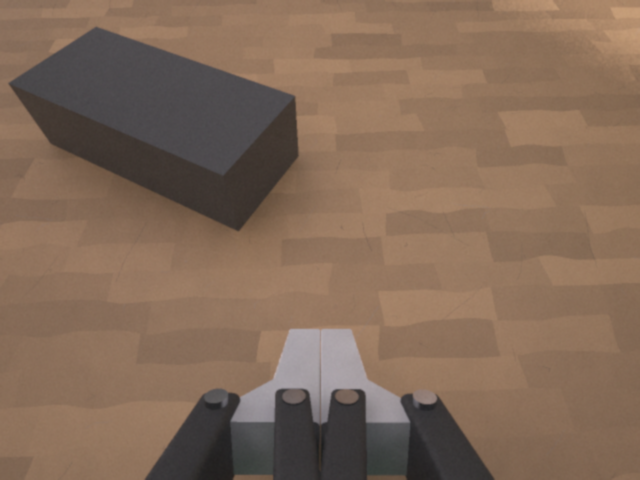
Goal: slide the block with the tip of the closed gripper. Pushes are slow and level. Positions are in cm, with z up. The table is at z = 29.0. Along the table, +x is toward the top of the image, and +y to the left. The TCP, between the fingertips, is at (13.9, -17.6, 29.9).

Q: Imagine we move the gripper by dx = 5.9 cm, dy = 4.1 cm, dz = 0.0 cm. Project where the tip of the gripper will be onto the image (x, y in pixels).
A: (206, 187)

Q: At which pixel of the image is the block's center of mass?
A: (162, 121)

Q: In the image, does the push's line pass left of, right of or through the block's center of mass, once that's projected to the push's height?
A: Through it

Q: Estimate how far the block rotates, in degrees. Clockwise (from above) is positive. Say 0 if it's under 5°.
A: 0
